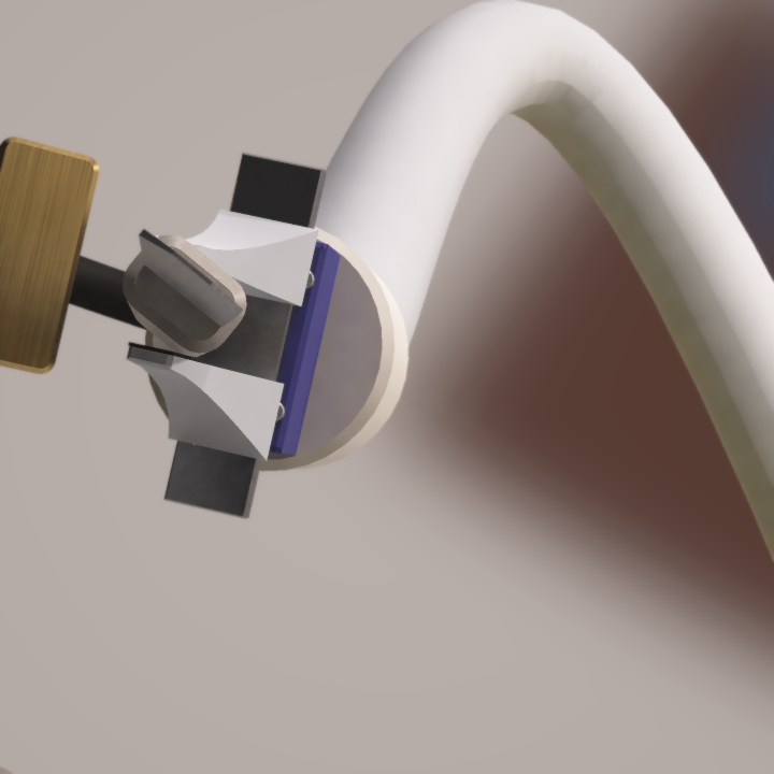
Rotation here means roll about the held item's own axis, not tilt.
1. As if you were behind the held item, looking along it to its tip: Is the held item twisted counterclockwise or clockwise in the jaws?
Counterclockwise
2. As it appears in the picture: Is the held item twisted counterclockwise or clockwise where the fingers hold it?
Clockwise
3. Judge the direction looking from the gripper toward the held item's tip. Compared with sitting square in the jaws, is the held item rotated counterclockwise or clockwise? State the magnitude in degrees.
Counterclockwise, 26°
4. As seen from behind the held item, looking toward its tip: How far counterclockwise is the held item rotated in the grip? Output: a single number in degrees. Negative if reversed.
26
